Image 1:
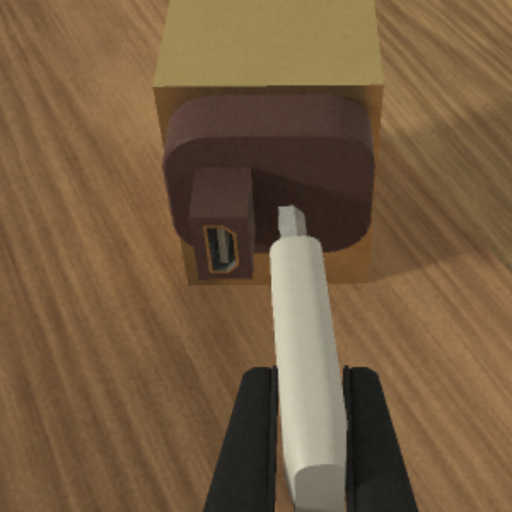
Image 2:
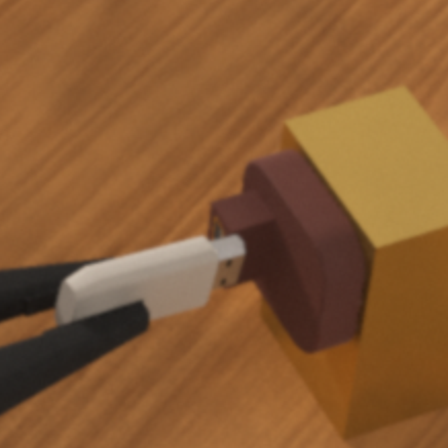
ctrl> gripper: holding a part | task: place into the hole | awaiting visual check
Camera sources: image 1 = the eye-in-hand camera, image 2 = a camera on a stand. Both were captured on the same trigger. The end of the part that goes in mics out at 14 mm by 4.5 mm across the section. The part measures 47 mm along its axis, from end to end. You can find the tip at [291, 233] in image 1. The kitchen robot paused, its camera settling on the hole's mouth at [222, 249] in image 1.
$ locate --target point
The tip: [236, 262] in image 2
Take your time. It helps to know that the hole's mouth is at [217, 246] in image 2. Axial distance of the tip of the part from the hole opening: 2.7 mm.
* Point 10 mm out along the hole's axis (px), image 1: [217, 297]
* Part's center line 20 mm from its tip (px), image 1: [301, 325]
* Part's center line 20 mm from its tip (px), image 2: [164, 281]
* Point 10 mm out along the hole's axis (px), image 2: [180, 257]
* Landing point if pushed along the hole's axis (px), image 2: [246, 259]
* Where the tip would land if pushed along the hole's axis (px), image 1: [292, 221]
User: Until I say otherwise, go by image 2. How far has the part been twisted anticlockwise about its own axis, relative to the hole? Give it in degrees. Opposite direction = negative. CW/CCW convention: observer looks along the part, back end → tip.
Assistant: 0
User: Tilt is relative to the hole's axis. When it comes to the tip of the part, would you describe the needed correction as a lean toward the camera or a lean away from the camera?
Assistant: Toward
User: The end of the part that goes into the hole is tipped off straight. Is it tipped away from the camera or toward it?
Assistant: away
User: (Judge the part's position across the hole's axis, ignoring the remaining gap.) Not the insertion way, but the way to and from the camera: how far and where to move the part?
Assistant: 15.3 mm farther from the camera
